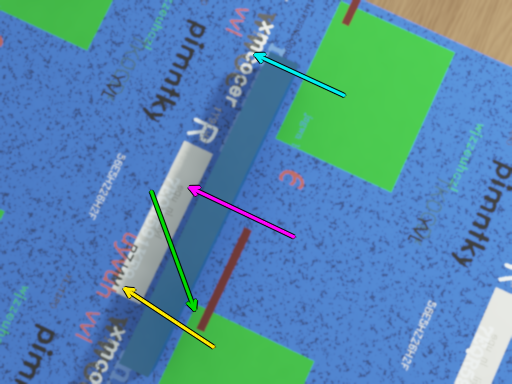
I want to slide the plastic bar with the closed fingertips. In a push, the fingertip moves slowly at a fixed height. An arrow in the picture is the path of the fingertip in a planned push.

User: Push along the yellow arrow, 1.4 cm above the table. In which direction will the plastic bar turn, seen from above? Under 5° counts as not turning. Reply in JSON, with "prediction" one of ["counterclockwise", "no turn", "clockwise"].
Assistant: {"prediction": "clockwise"}
